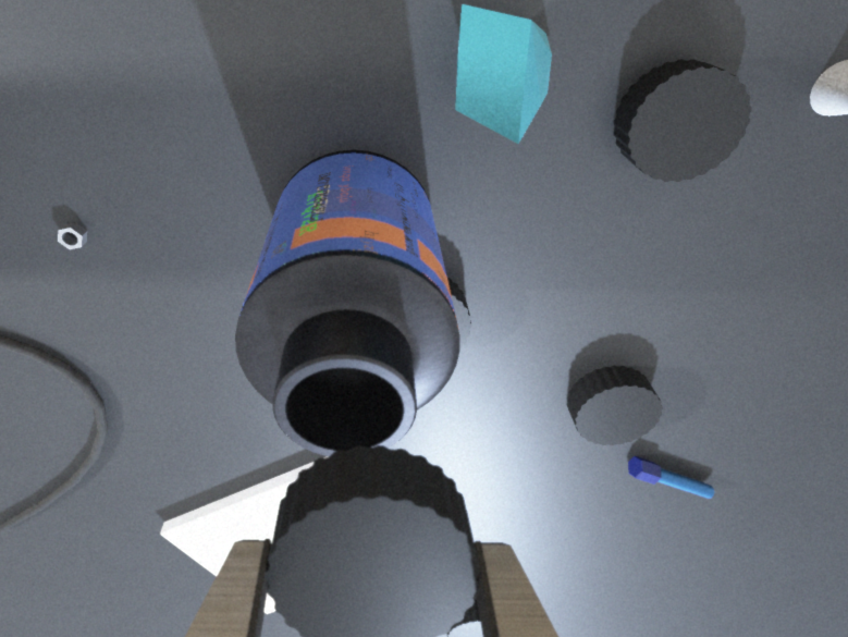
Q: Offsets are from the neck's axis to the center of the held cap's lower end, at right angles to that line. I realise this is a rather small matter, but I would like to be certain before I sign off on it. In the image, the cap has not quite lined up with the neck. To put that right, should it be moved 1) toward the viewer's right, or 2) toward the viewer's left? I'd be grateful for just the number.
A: 2
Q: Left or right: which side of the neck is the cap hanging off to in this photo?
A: right
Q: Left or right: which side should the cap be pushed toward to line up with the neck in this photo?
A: left
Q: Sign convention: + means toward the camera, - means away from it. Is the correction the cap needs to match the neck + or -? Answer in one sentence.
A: The correction is +.
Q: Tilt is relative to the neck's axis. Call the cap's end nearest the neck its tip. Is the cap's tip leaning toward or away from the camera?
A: It's leaning away from the camera.
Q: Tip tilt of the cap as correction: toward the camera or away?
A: As correction, the tip should be tilted 11° toward the camera.
